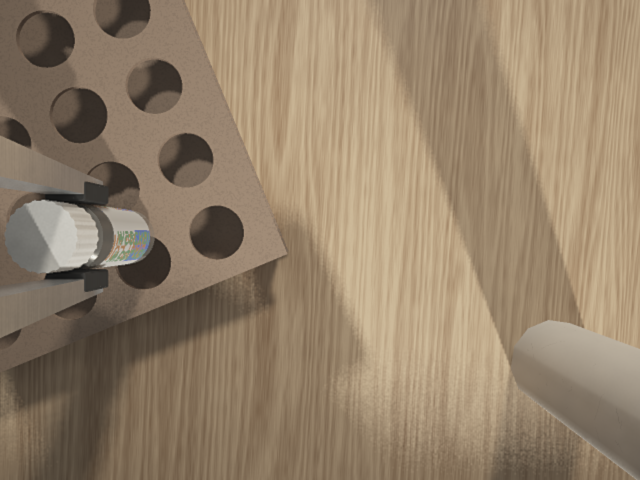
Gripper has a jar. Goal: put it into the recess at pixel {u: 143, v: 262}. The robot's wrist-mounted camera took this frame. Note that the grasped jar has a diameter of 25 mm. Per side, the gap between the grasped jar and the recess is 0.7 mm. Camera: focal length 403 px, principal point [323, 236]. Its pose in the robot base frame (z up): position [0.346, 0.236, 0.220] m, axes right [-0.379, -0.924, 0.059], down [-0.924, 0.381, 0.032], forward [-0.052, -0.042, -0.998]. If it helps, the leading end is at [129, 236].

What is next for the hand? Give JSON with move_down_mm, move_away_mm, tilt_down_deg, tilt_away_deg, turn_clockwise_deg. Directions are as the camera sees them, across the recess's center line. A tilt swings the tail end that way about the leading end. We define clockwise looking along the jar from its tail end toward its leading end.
{"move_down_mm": 13.1, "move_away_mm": -2.9, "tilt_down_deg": 2, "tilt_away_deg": -3, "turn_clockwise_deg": 0}
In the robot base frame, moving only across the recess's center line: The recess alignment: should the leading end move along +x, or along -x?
-x
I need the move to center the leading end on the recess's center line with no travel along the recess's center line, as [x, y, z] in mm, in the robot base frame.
[-13.4, 0.2, 0.0]
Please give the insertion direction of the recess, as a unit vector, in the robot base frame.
[0.00, 0.00, -1.00]
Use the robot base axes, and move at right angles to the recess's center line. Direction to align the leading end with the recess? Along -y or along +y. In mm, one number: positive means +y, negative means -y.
0
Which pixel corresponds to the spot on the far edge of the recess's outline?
[115, 266]
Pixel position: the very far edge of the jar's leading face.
[107, 240]
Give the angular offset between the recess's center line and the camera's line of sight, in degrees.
21°
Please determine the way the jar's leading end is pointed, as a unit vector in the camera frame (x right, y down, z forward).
[0.00, 0.00, 1.00]
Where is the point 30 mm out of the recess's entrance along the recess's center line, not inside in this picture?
[114, 269]
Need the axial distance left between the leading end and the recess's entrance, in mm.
3 mm
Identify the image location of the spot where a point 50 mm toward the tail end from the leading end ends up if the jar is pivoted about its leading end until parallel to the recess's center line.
[69, 241]
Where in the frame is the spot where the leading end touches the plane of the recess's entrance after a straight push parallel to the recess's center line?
[132, 236]
